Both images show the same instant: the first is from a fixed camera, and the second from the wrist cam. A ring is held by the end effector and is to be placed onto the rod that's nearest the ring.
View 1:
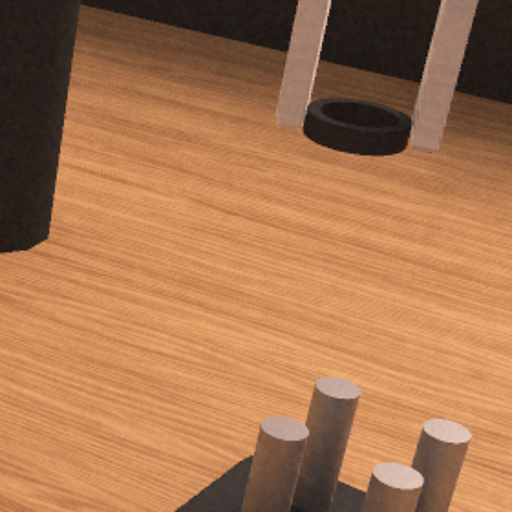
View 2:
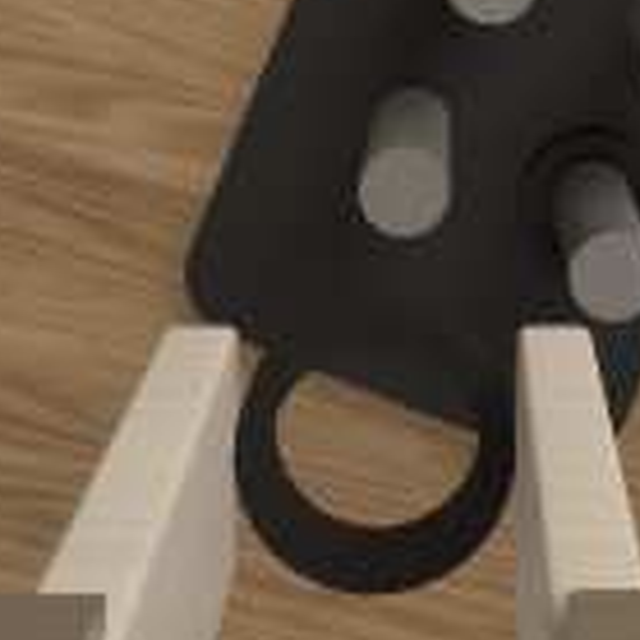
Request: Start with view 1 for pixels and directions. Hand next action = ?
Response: It's lined up and straight, so slide it straight on.
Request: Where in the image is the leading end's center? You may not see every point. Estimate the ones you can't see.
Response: [354, 138]
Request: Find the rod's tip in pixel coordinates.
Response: [284, 428]
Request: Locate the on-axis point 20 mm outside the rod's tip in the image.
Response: [299, 367]
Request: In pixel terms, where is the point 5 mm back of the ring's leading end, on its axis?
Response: [358, 119]
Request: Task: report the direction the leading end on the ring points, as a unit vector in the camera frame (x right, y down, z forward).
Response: [-0.08, 0.85, 0.52]
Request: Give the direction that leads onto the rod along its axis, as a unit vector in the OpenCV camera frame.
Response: [-0.08, 0.85, 0.52]
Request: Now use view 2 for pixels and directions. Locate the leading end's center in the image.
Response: [378, 425]
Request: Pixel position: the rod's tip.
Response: [404, 191]
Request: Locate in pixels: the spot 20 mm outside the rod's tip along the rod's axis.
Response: [399, 231]
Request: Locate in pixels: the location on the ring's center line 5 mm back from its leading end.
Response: [375, 448]
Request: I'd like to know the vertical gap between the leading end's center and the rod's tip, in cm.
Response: 8.73 cm
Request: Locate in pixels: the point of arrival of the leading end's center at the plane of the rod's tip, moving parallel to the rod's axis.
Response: [404, 179]
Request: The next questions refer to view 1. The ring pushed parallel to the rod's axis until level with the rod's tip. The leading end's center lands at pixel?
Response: [285, 425]
